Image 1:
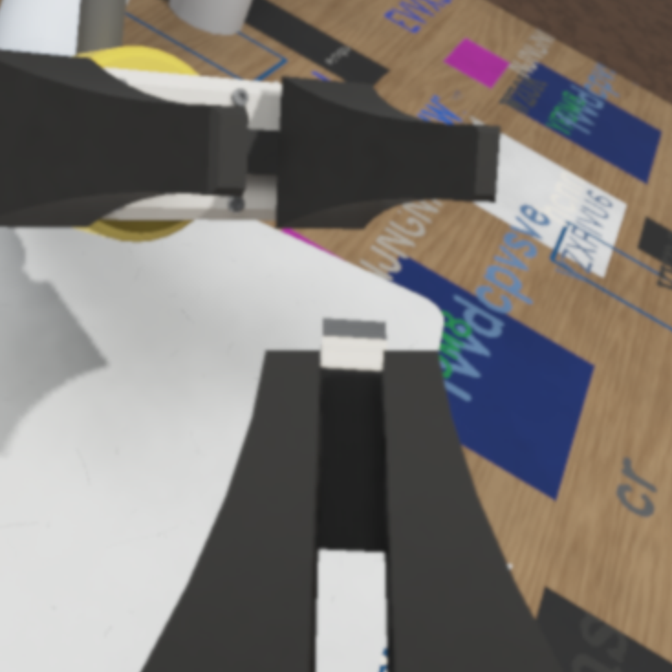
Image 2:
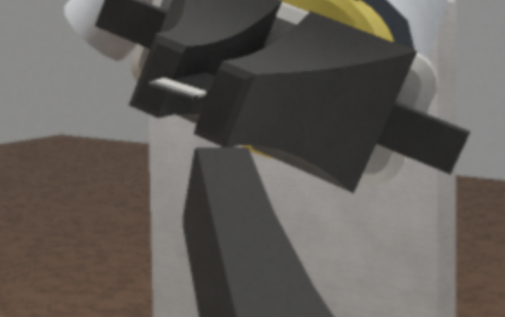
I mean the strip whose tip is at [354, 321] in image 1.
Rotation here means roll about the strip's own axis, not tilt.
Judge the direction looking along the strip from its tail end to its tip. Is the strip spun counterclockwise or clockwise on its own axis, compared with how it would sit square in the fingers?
clockwise
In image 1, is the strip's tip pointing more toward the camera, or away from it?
away
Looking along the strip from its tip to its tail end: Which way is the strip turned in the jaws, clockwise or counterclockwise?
counterclockwise
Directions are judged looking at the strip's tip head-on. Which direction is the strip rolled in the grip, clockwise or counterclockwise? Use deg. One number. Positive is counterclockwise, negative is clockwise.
5
